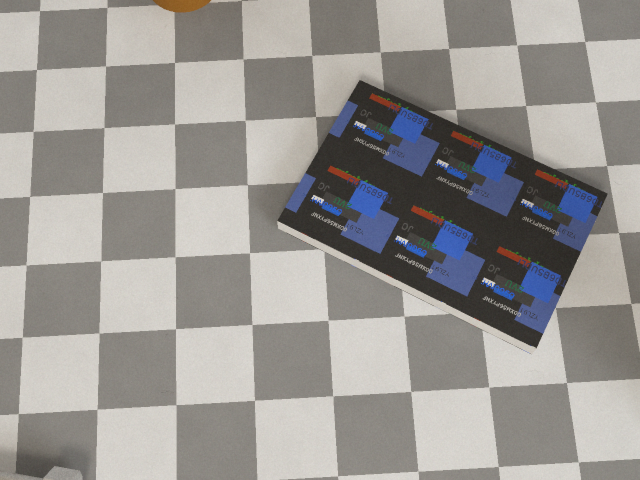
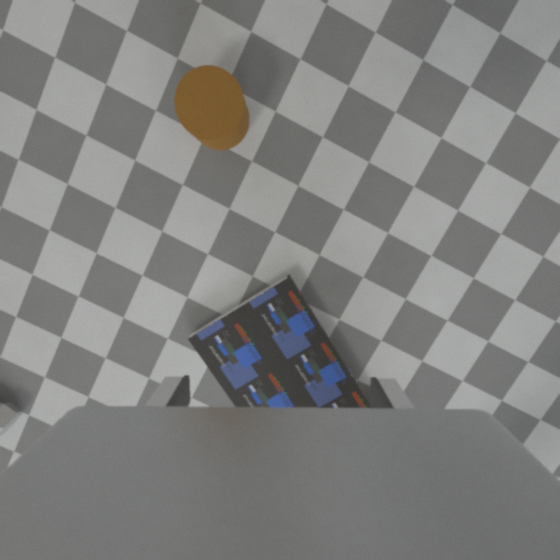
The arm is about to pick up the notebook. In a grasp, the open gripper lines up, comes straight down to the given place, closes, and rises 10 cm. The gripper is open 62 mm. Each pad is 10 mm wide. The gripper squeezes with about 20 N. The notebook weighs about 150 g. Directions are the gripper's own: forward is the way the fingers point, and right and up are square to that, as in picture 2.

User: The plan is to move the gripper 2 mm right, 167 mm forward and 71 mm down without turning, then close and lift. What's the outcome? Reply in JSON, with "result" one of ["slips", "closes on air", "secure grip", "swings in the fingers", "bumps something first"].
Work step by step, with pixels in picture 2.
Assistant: Open fingertips: [245, 371] and [320, 372]
Their height above the table: 8 mm
Way in: a finger hits the notebook at [322, 369].
Answer: {"result": "bumps something first"}

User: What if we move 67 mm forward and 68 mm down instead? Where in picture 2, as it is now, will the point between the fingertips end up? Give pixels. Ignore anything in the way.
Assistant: [279, 444]

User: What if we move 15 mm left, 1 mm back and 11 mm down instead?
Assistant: [235, 420]
